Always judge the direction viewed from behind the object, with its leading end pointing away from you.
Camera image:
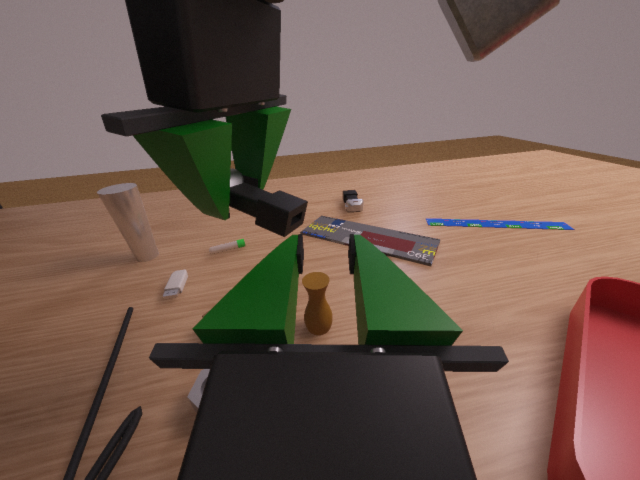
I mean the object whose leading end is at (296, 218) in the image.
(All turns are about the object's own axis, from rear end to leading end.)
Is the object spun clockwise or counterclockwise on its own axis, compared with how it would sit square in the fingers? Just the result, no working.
Counterclockwise
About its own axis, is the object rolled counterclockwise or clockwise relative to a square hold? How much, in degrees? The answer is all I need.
Counterclockwise, 6.8°
